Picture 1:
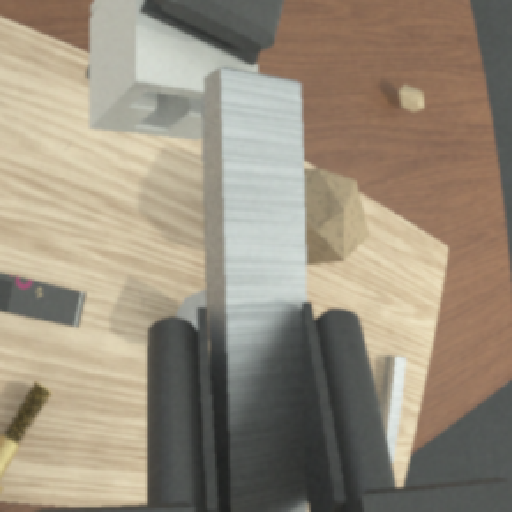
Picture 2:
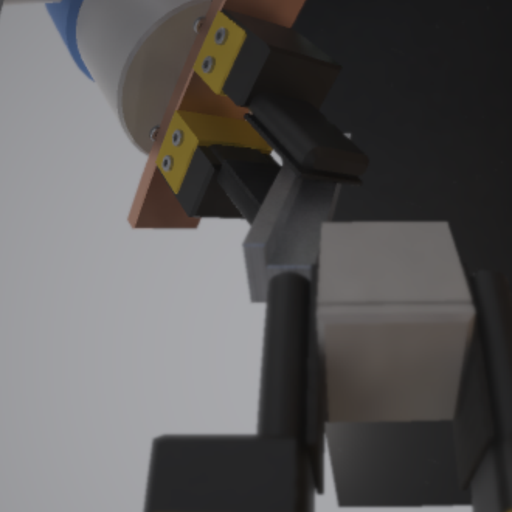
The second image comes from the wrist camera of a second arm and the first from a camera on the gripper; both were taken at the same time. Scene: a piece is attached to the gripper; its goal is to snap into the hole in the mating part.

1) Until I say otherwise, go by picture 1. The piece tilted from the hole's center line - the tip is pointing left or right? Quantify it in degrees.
right, 1.0 deg
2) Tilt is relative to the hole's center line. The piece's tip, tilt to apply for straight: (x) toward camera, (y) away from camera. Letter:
y
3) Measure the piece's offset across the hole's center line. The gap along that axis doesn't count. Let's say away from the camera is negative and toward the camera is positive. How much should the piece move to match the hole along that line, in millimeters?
-14 mm
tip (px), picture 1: (236, 85)
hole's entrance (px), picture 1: (170, 114)
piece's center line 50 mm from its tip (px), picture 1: (244, 466)
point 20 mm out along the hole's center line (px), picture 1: (174, 242)
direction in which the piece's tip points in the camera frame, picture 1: [-0.02, -0.98, -0.17]
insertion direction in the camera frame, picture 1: [-0.04, -1.00, -0.07]
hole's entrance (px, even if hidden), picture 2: (383, 274)
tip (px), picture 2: (279, 275)
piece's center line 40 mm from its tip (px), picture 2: (313, 183)
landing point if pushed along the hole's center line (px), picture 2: (279, 282)
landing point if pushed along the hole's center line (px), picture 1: (235, 72)
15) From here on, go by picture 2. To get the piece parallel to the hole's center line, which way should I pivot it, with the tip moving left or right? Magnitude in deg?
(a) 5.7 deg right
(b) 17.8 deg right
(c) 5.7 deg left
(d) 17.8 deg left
a
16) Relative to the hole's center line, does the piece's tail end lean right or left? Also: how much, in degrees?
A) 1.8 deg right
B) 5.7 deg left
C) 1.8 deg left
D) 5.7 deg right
D
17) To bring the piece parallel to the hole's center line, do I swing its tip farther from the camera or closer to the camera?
farther
